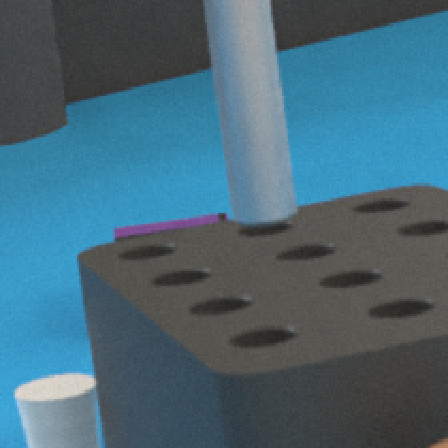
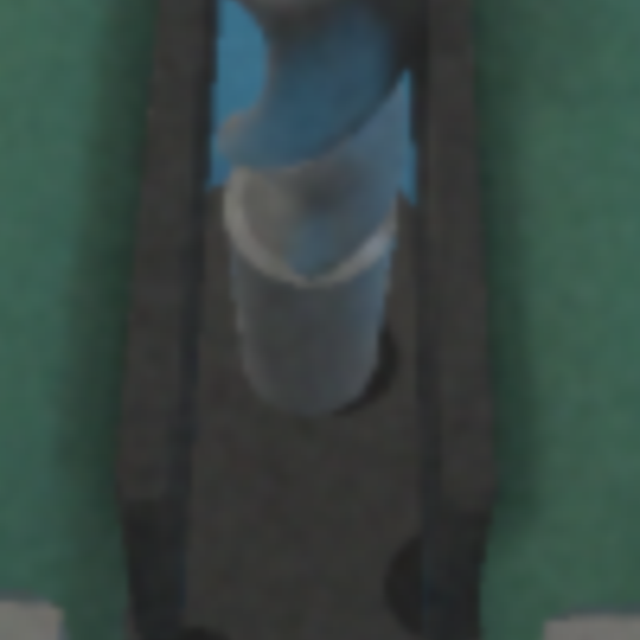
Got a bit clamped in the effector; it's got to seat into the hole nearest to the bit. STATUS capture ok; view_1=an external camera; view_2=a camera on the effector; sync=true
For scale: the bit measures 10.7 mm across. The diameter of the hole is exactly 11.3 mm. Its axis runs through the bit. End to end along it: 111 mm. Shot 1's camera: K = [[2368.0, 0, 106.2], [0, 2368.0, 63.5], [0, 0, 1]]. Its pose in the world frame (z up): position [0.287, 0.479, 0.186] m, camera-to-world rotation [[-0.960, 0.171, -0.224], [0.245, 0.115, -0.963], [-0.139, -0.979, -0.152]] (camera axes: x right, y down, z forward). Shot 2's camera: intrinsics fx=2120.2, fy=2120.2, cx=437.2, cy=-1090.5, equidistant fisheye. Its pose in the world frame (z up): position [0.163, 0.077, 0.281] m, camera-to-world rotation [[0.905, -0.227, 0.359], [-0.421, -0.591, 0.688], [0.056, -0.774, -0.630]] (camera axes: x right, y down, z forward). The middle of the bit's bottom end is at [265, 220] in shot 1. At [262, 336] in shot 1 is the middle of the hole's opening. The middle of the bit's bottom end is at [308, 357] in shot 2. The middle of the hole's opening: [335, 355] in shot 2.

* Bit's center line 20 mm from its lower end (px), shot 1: [250, 102]
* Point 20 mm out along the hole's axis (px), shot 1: [247, 219]
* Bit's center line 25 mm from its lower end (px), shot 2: [309, 291]
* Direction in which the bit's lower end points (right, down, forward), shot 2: [-0.06, 0.77, 0.63]
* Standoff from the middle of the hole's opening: 19 mm
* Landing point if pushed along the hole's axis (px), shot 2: [307, 396]
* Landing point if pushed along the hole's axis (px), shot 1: [279, 328]
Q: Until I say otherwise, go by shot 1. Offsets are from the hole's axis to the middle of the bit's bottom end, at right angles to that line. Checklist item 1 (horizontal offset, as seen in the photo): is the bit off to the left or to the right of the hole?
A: Right
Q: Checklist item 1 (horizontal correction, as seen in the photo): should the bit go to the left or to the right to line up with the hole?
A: Left
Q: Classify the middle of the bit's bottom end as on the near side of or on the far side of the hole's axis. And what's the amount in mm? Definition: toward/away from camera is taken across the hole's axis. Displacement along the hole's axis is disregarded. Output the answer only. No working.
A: 4 mm to the far side
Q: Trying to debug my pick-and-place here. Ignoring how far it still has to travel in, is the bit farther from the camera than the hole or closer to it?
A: Farther
